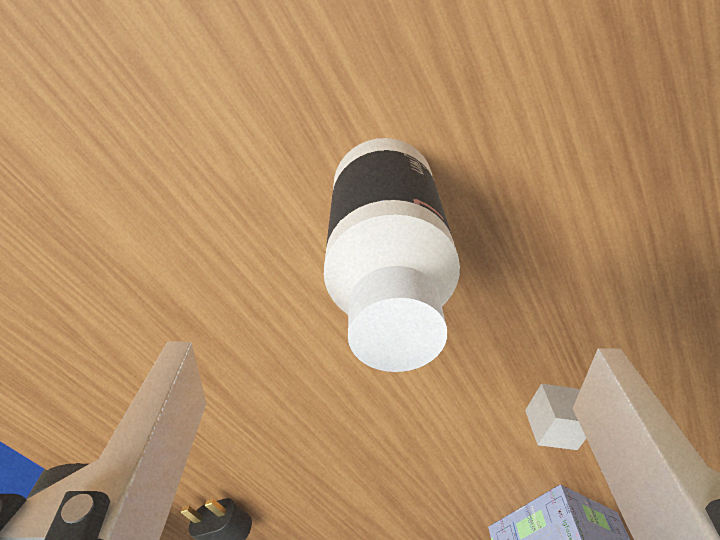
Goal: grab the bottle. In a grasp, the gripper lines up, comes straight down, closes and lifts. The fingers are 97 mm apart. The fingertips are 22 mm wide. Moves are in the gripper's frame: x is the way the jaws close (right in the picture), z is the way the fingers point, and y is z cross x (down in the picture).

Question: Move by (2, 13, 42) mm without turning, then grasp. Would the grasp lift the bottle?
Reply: Yes.
